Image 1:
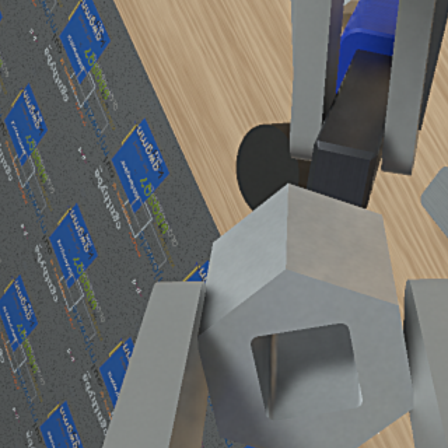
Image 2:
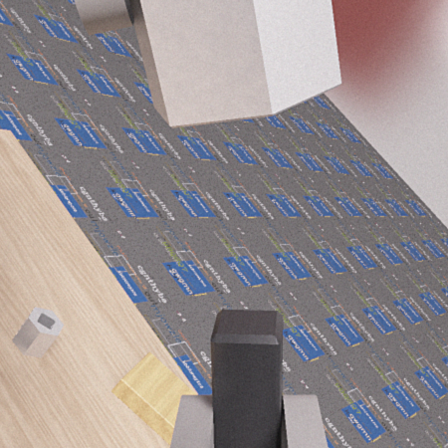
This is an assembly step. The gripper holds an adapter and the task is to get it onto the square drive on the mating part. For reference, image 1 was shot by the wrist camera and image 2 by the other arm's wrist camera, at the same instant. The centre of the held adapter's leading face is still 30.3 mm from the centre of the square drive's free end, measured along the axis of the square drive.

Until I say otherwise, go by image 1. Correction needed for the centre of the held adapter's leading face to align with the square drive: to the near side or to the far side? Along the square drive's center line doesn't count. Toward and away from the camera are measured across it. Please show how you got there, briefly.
Image 1: leading end at [306, 271], square drive at [340, 178]
Image 2: leading end at [244, 98], square drive at [247, 321]
Let g be the gap along the axis, d the offset away from image 1's camera, and s the offset to the right in image 1
s ≈ -0.1 mm
In image 1 it looks 11.9 mm out along the axis: 0.44 g + 0.9 d = 11.9
In image 2 it looks 26.6 mm out along the axis: 0.9 g + 0.43 d + 0.1 s = 26.6
Solving: g = 30.3 mm, d = -1.6 mm
Answer: far side
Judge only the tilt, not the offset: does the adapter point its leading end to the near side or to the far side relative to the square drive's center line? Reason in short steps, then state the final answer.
Leading end at [306, 271]
20 mm back along its center line: [307, 361]
If it were straight, that would be at [271, 367]
The difference has a component of 16.0 px to the near side
At about 8.08 px/mm, that's 16.0 / 8.08 = 2.0 mm
Its rear end leans asin(2.0 / 20) = 6° that way, so its leading end points to the far side
Answer: far side
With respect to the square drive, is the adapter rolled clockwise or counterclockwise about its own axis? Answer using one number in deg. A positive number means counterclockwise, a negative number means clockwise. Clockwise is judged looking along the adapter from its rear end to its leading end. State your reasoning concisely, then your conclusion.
Across its leading end, its midline runs from [223, 284] to [389, 257]
Matched to the square drive, that would run from [222, 259] to [388, 283]
So it's rolled about 19° counterclockwise
Answer: 19
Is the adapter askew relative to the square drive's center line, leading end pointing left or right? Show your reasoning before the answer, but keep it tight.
Leading end at [306, 271]
20 mm back along its center line: [307, 361]
If it were straight, that would be at [271, 367]
The difference has a component of 31.3 px right
At about 9.8 px/mm, that's 31.3 / 9.8 = 3.2 mm
Its rear end leans asin(3.2 / 20) = 9° that way, so its leading end points left
Answer: left
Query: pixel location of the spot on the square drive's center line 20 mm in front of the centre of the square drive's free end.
[317, 241]
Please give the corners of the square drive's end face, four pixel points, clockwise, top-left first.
[317, 148], [371, 159], [361, 207], [309, 196]
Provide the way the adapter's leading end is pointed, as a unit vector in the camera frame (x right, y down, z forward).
[-0.01, -0.33, 0.95]
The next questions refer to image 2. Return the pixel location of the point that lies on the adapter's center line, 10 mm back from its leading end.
[228, 10]
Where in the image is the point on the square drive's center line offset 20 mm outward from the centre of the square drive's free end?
[247, 179]
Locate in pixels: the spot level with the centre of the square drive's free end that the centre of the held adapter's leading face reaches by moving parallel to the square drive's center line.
[246, 326]
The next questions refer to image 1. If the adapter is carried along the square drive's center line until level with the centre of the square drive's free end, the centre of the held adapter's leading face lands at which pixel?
[342, 169]
